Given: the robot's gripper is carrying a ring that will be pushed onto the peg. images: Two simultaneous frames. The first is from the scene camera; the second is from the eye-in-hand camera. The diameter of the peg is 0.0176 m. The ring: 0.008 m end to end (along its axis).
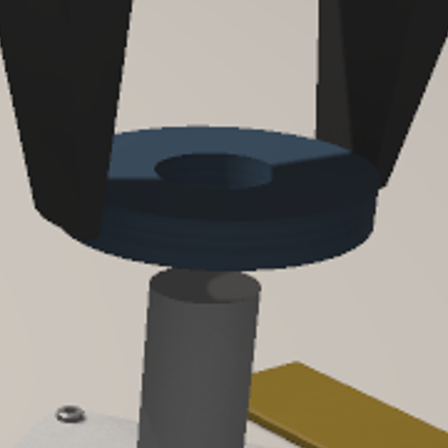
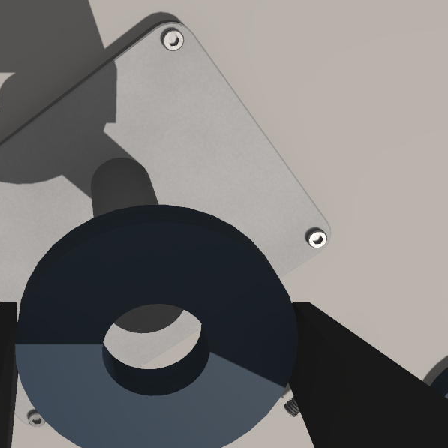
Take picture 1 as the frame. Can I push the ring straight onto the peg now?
Yes. It's lined up and straight, so slide it straight on.
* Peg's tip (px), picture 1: (204, 284)
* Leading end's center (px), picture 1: (211, 217)
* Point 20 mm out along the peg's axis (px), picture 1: (215, 162)
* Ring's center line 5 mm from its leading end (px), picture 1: (214, 187)
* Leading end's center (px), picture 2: (150, 326)
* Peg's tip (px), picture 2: (144, 295)
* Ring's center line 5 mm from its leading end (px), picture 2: (153, 342)
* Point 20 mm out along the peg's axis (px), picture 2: (156, 355)
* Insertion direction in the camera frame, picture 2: [0.01, -0.32, 0.95]
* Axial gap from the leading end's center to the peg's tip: 11.1 mm
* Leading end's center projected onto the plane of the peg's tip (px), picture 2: (144, 295)
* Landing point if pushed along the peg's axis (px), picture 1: (205, 284)
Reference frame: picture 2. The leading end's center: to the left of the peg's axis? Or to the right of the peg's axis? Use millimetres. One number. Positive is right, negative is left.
0.0
